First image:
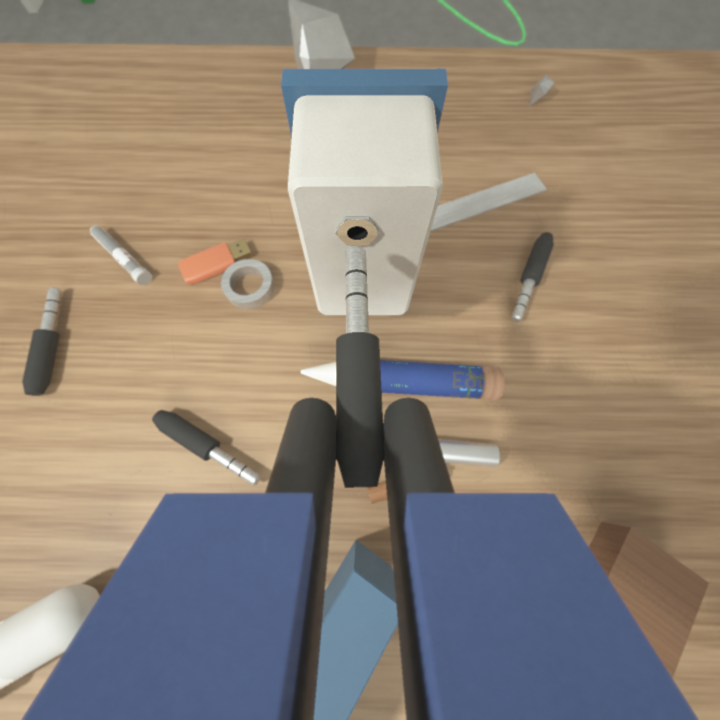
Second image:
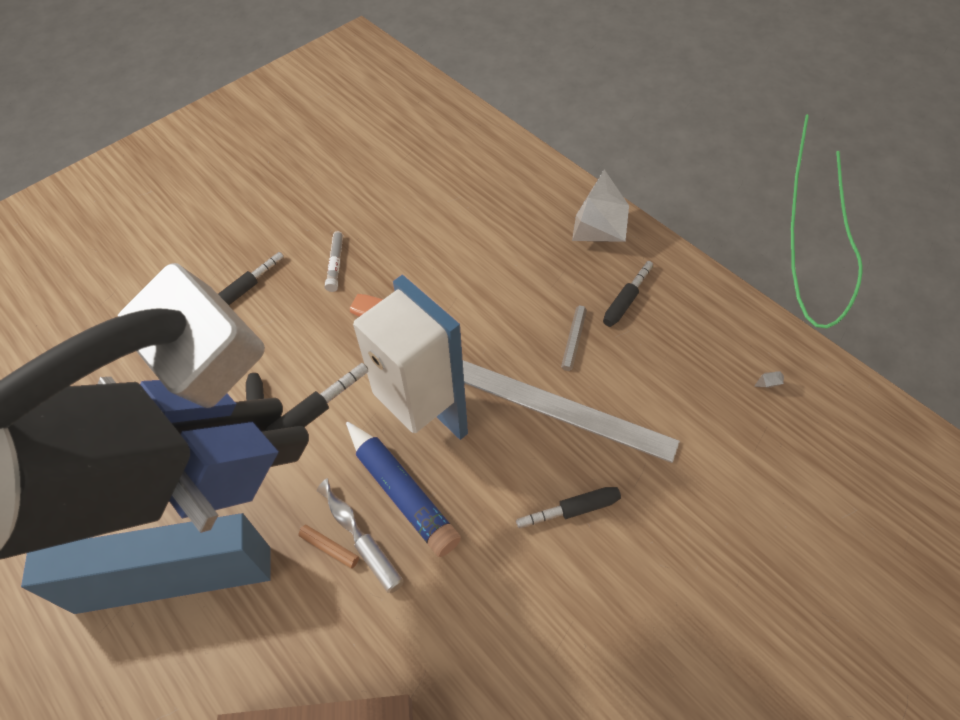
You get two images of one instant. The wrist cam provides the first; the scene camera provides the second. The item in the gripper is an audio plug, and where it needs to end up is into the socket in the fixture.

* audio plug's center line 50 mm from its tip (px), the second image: (291, 423)
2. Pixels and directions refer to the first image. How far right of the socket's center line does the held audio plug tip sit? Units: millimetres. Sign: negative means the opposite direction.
-0.5
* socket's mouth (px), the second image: (375, 360)
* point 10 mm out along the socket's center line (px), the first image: (357, 260)
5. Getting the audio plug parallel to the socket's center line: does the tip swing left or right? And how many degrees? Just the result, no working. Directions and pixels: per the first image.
right, 1.1°
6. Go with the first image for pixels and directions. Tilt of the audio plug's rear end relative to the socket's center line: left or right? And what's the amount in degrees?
right, 1.1°
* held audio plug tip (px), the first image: (355, 250)
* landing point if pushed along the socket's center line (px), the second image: (375, 359)
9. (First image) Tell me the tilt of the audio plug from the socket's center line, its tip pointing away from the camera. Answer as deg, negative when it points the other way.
1.5
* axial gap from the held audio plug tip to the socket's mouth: 6.4 mm
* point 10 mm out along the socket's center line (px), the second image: (361, 371)
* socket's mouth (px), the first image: (357, 233)
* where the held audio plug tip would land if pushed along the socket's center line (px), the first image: (355, 233)
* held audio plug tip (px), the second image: (365, 366)
